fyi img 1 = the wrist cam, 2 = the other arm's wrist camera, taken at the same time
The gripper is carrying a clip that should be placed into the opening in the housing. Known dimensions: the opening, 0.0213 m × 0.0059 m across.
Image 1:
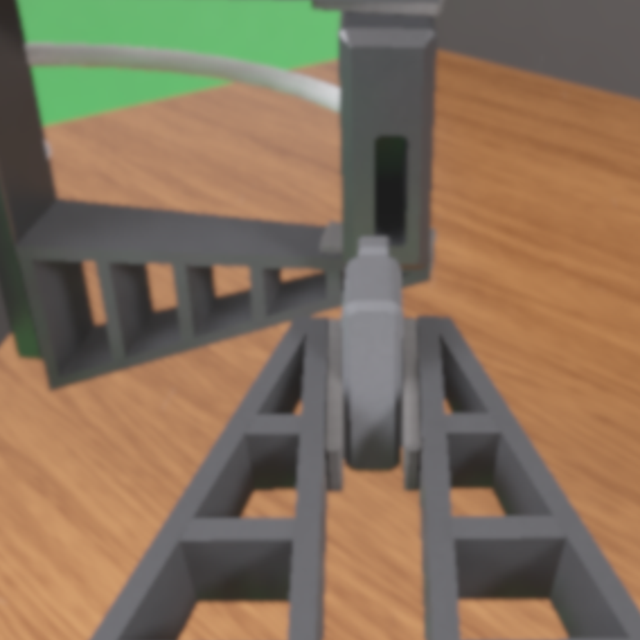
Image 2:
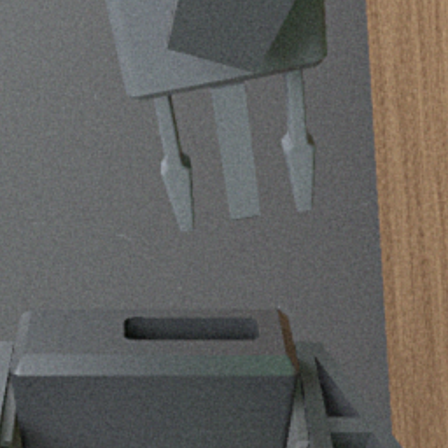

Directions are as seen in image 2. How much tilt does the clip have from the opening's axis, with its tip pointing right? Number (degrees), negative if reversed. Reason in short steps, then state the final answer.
Tip at (244, 212)
10 mm back along its center line: (235, 143)
If it were straight, that would be at (250, 142)
The difference has a component of 15.5 px left
At about 7.84 px/mm, that's 15.5 / 7.84 = 2.0 mm
Its rear end leans asin(2.0 / 10) = 12° that way, so its tip points right
Answer: 12
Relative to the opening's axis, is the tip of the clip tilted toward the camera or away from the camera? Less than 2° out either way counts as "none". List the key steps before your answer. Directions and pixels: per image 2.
Tip at (244, 212)
10 mm back along its center line: (235, 143)
If it were straight, that would be at (250, 142)
The difference has a component of 0.8 px toward the camera
At about 3.37 px/mm, that's 0.8 / 3.37 = 0.2 mm
Its rear end leans asin(0.2 / 10) = 1° that way, so its tip points away from the camera
Answer: none
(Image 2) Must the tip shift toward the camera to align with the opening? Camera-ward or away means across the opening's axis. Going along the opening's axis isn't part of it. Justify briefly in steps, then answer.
Image 2: tip at (244, 212), opening at (190, 328)
Image 1: tip at (374, 290), opening at (390, 193)
Let g be the gap along the axis, d the offset away from image 2's camera, and s the offset to the right in image 2
s ≈ 6.8 mm
In image 2 it looks 16.1 mm out along the axis: 0.79 g + 0.61 d - 0.02 s = 16.1
In image 1 it looks -3.1 mm across the axis (right is positive): 0.99 d - 0.13 s = -3.1
Solving: g = 22.3 mm, d = -2.2 mm
Answer: no
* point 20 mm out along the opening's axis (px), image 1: (392, 248)
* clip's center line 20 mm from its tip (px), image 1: (373, 337)
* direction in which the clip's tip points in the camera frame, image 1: [-0.01, -0.41, 0.91]
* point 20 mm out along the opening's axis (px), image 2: (195, 215)
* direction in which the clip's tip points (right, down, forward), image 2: [0.19, 0.73, 0.66]
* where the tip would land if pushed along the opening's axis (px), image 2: (233, 340)
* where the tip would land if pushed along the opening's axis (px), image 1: (374, 226)
